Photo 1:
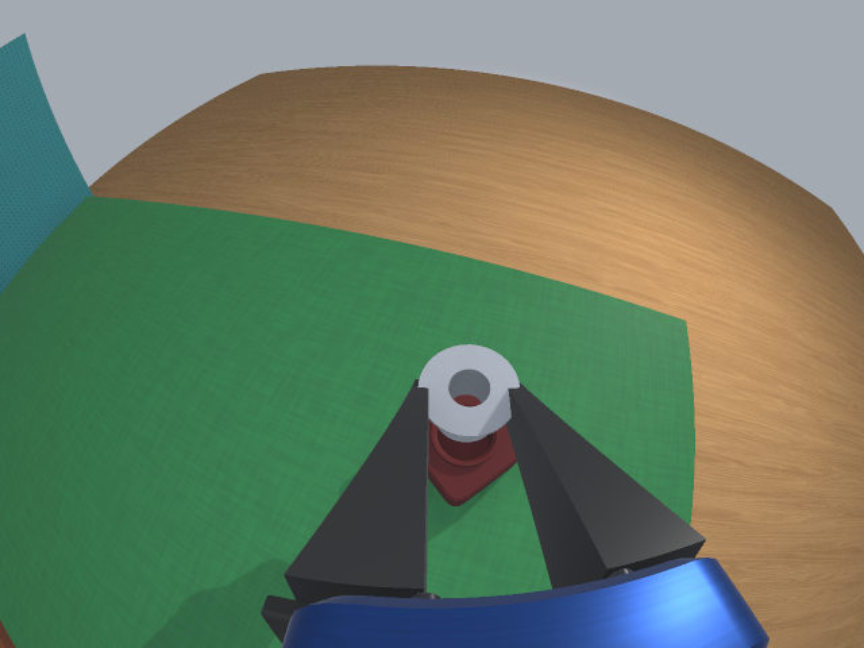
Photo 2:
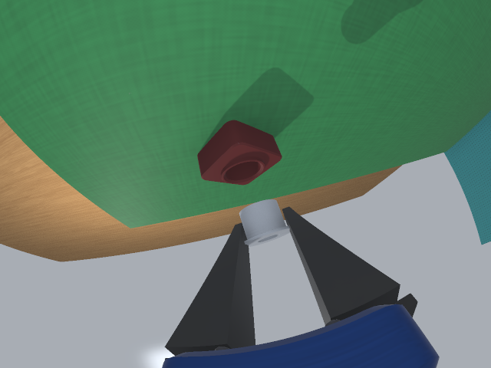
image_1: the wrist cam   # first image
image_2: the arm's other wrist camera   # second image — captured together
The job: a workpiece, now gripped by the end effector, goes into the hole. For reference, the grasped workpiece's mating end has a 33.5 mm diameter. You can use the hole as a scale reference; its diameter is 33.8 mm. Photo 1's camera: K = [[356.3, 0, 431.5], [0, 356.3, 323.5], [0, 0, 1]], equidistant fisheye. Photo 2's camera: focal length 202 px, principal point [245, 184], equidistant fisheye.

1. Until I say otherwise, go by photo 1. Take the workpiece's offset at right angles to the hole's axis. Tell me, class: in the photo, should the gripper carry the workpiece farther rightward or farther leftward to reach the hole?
It should carry it farther rightward.

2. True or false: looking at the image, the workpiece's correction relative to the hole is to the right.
True

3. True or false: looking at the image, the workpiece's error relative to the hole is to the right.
False
